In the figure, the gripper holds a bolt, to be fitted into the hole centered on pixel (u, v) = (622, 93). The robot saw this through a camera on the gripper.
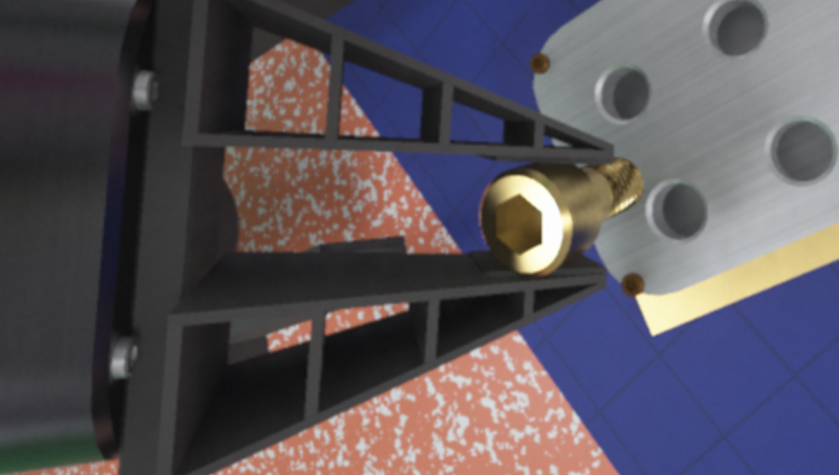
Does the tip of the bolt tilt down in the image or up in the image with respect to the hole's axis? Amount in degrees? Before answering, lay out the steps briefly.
Tip at (620, 182)
30 mm back along its center line: (546, 213)
If it were straight, that would be at (546, 187)
The difference has a component of 26.2 px down in the image
At about 5.65 px/mm, that's 26.2 / 5.65 = 4.6 mm
Its rear end leans asin(4.6 / 30) = 9° that way, so its tip points up in the image
Answer: Up, 9 degrees
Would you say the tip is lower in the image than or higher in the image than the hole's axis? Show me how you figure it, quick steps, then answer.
Tip at (620, 182), hole at (622, 93)
Gap along the axis ≈ 9.3 mm
Pushed straight in, it lands at (637, 181)
Its miss has a component of 86.2 px down in the image
Scale that way ≈ 4.2 px/mm
Offset = 86.2 / 4.2 = 20.5 mm
Answer: Lower
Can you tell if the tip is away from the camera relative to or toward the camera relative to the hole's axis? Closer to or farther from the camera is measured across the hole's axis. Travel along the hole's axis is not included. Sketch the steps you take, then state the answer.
Tip at (620, 182), hole at (622, 93)
Gap along the axis ≈ 9.3 mm
Pushed straight in, it lands at (637, 181)
Its miss has a component of 23.4 px toward the camera
Scale that way ≈ 3.81 px/mm
Offset = 23.4 / 3.81 = 6.1 mm
Answer: Toward
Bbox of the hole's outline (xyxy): [598, 67, 647, 120]
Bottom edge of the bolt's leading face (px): (619, 207)
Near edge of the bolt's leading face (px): (644, 185)
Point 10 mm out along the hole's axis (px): (603, 88)
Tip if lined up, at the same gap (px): (604, 89)
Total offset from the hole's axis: 21.4 mm
